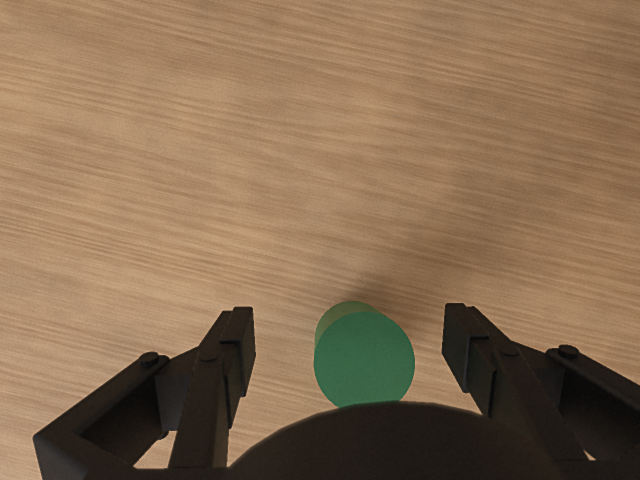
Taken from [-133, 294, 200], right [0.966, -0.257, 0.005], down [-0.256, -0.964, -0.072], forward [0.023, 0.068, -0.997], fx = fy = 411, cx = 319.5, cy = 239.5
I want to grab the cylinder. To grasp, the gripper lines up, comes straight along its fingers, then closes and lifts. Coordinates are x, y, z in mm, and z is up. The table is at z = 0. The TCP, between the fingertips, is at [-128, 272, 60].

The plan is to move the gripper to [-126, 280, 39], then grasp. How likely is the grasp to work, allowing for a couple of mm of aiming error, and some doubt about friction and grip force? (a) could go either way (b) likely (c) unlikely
a
